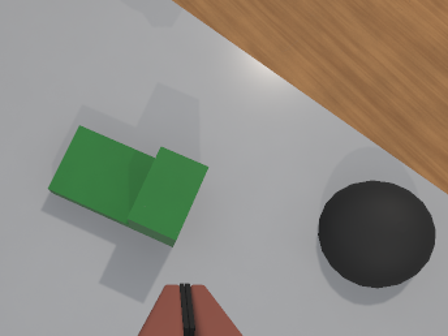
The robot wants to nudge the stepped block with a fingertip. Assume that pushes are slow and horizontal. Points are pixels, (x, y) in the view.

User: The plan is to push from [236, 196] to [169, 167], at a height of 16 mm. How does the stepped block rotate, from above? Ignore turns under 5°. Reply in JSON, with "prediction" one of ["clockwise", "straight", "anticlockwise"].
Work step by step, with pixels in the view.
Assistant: In the view, it goes mostly left.
The center of mass is at [141, 190].
The push's line passes above the center of mass.
Pushing left, above the center of mass, turns it counterclockwise.
Answer: {"prediction": "anticlockwise"}
